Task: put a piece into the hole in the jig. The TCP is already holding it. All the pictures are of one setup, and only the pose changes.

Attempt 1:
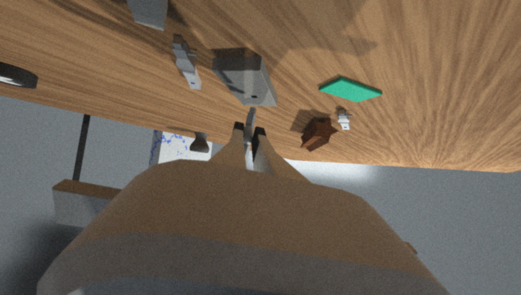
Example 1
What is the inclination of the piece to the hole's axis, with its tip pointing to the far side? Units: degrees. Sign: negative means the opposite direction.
-1.4

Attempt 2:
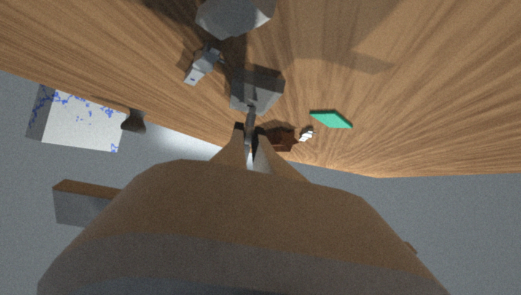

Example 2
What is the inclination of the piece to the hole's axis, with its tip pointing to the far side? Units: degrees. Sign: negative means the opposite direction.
-5.1

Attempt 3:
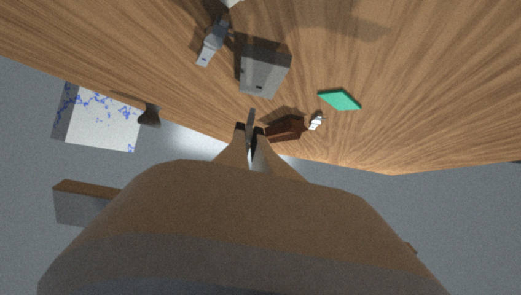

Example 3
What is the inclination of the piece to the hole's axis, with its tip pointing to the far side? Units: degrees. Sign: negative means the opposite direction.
7.9

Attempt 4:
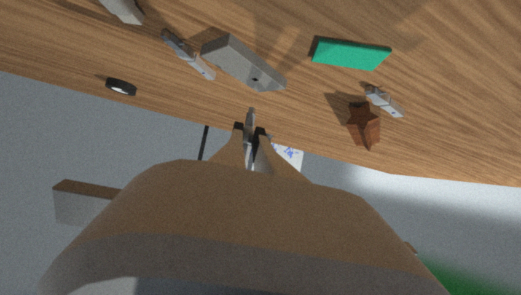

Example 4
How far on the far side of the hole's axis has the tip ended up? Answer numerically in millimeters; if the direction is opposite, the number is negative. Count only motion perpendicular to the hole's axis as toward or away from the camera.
-1.1

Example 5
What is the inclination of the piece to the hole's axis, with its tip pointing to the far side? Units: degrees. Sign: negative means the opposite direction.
1.3
